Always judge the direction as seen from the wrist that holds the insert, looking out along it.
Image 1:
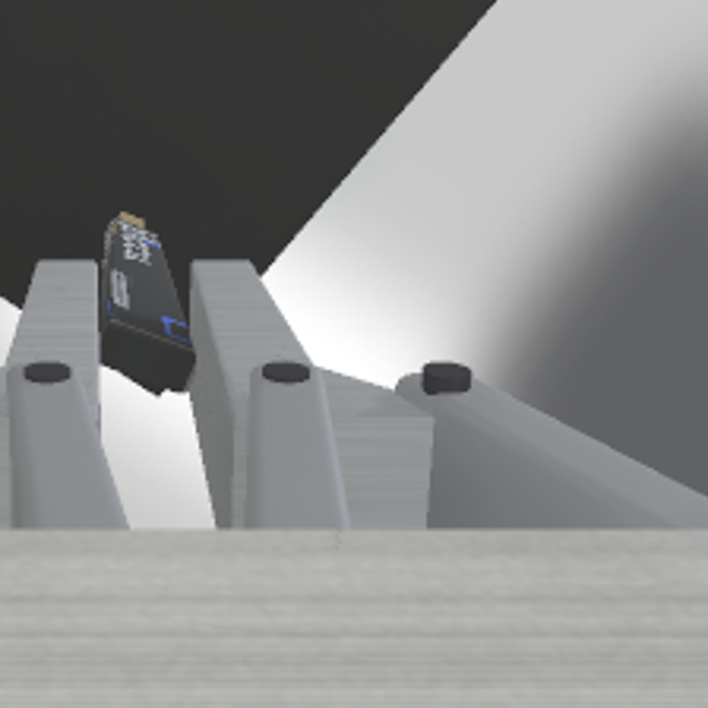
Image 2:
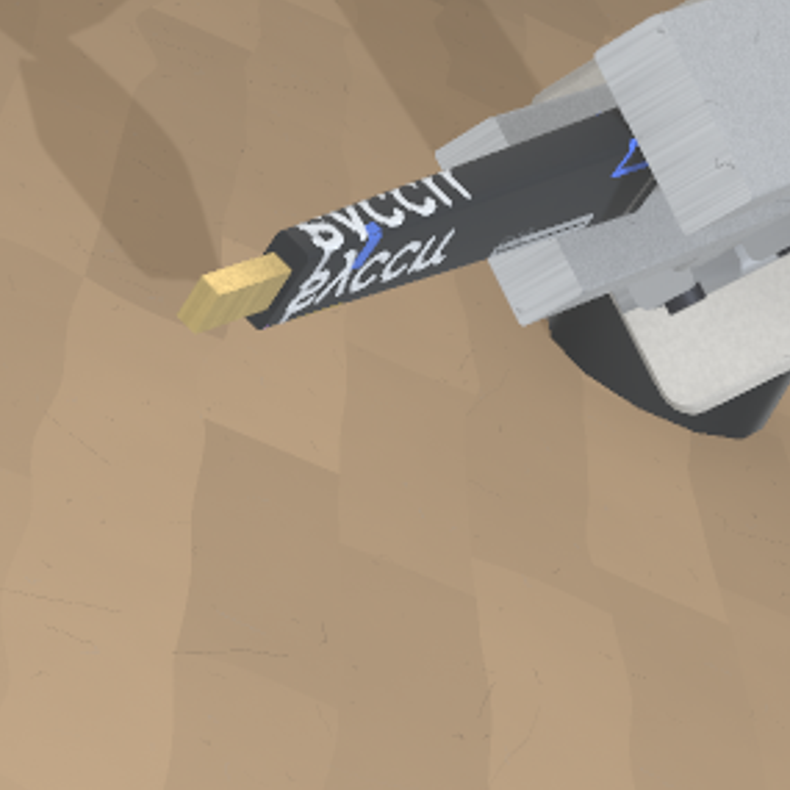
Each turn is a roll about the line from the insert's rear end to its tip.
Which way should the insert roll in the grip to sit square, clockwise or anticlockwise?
anticlockwise
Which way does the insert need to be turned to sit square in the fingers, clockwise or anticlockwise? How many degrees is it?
anticlockwise, 21°
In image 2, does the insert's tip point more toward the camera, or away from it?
toward
